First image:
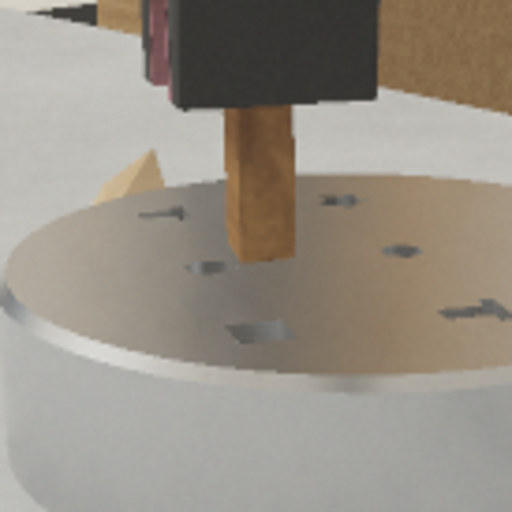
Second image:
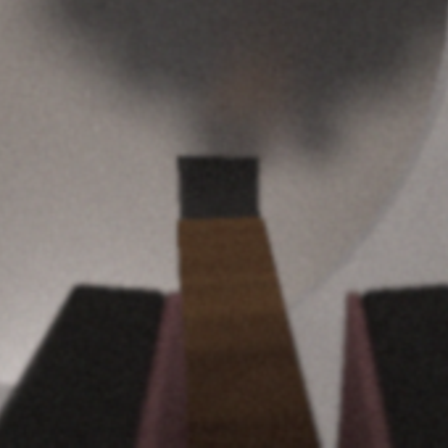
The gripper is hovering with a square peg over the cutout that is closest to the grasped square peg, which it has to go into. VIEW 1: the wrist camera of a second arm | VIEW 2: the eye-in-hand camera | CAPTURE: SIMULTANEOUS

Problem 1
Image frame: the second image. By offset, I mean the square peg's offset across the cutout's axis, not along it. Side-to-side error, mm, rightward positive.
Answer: 0.7 mm
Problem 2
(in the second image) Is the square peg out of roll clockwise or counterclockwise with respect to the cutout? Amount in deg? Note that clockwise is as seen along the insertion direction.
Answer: 0°
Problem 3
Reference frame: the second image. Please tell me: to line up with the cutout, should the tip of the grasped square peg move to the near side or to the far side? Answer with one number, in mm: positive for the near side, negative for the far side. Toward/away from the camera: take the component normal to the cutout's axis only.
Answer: -0.1
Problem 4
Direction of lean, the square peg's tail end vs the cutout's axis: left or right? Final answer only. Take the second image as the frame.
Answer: Right
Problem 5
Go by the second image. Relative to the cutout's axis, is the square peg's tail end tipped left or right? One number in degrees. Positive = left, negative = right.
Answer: -7
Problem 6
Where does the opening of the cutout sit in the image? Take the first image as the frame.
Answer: (261, 331)
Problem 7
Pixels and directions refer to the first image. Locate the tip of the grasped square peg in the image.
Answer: (261, 251)
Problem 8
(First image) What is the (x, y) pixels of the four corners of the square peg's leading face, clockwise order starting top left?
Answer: (231, 245), (278, 239), (291, 258), (243, 264)
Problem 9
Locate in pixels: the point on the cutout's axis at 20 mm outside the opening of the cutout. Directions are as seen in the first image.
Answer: (258, 179)
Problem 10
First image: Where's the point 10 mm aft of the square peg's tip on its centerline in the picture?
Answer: (259, 176)
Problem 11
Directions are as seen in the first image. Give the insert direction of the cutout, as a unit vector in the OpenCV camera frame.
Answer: [-0.01, 0.90, 0.44]
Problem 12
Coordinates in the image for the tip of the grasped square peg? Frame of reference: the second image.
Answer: (220, 250)
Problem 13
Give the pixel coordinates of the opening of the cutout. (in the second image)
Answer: (218, 191)
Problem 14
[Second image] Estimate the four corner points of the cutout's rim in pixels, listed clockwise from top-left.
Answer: (176, 155), (259, 156), (260, 226), (179, 224)
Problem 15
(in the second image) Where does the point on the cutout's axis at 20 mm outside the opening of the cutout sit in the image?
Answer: (204, 313)
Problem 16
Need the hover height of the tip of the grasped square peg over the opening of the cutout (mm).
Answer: 10.9
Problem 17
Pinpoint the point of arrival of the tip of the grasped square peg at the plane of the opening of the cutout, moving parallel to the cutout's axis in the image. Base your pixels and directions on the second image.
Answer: (226, 191)
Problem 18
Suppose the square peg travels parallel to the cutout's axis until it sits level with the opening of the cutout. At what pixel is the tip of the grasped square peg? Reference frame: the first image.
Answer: (262, 333)
